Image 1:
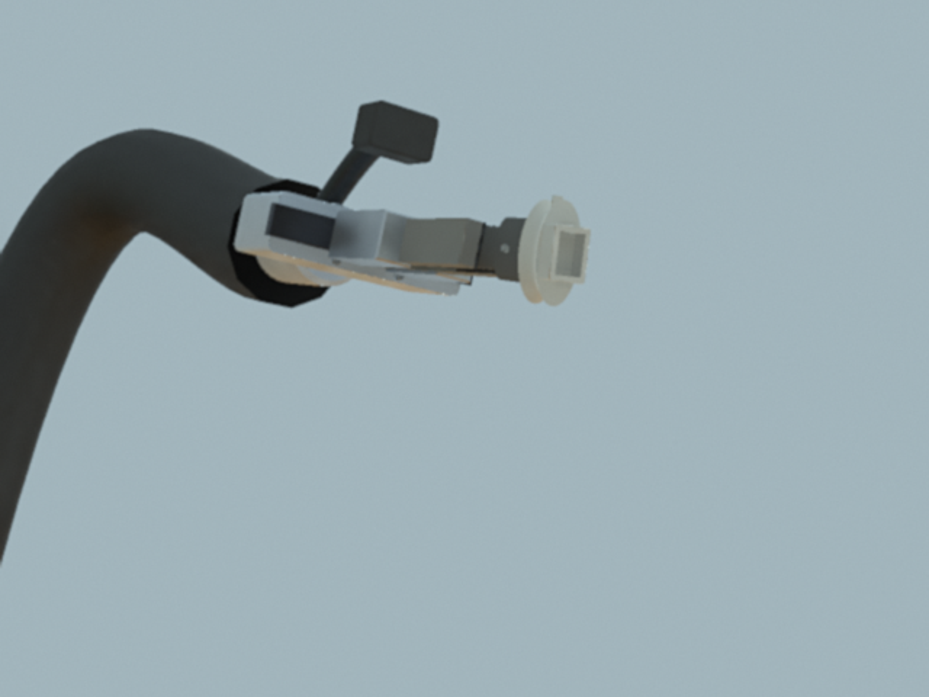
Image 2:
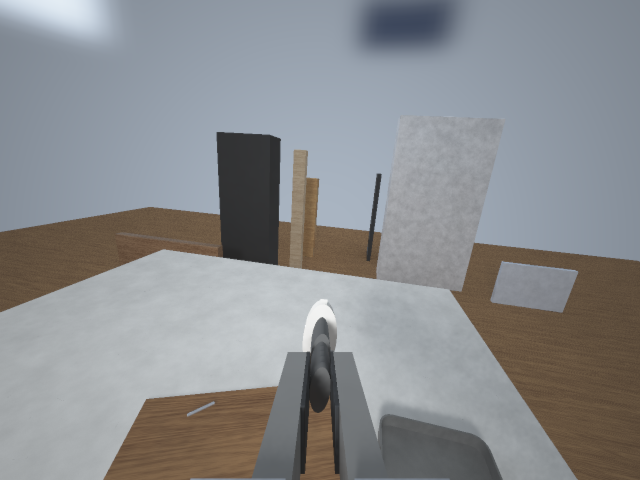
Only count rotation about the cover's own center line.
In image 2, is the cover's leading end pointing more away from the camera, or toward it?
away
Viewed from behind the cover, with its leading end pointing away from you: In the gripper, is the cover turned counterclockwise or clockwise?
clockwise
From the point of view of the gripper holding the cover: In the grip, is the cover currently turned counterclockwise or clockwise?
clockwise
